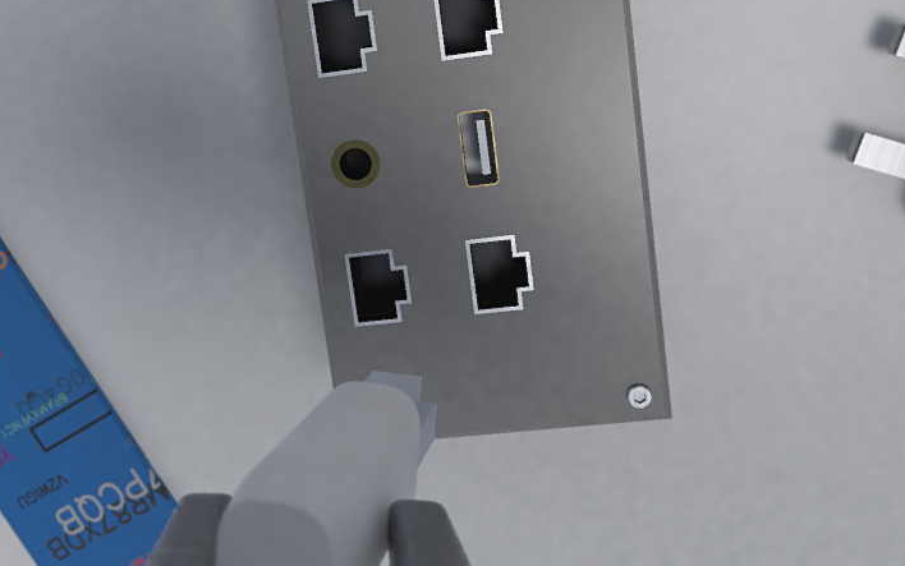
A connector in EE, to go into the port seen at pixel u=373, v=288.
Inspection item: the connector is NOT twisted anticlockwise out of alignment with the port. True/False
True
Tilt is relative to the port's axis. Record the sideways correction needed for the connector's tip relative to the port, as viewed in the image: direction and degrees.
Left, 9°
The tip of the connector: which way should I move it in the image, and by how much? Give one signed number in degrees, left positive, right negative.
9°
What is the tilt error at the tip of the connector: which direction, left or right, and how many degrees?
Right, 9°
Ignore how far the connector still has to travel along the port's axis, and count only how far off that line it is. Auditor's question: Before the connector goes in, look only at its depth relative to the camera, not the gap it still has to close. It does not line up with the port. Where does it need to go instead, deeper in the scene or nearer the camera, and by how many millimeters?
Nearer the camera, 2.1 mm
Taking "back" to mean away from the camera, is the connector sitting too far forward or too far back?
too far back
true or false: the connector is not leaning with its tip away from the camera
false
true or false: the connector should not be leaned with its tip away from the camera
true
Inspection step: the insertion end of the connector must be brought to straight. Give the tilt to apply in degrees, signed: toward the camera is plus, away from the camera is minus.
3°
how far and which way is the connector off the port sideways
7.6 mm right
